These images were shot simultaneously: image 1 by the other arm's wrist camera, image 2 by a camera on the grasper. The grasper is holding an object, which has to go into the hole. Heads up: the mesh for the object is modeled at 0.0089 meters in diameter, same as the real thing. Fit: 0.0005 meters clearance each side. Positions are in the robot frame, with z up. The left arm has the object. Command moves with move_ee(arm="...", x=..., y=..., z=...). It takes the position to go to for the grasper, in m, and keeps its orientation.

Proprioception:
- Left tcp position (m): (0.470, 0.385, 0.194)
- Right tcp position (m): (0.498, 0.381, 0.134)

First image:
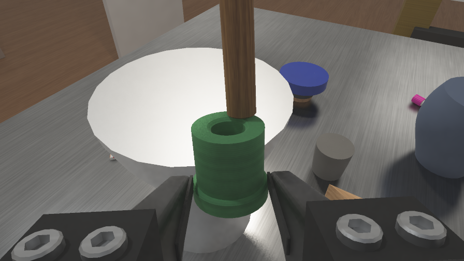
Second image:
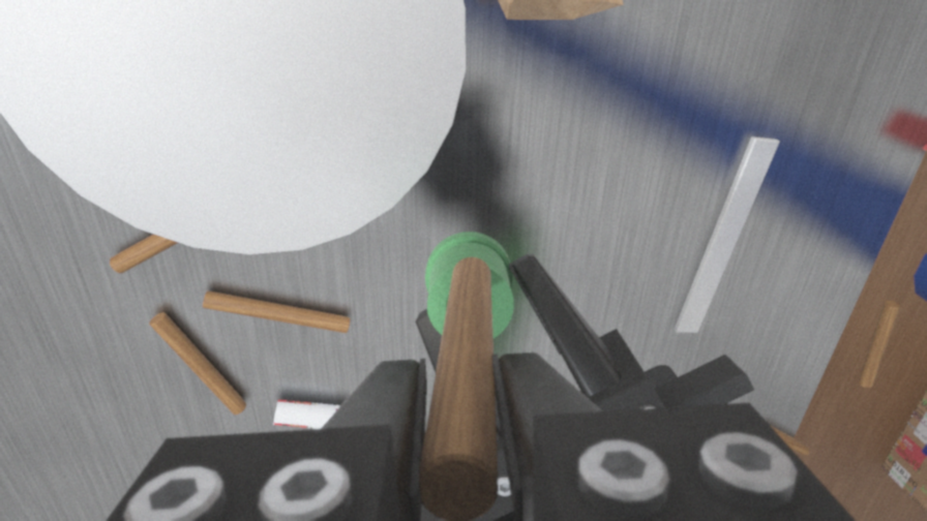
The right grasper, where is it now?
(0.498, 0.381, 0.134)
